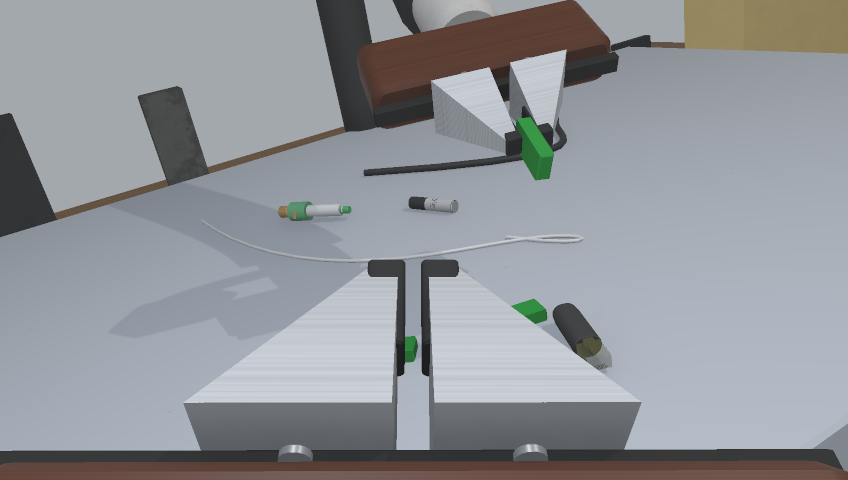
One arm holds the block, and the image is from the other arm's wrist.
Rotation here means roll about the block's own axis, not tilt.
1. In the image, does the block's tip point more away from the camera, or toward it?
toward
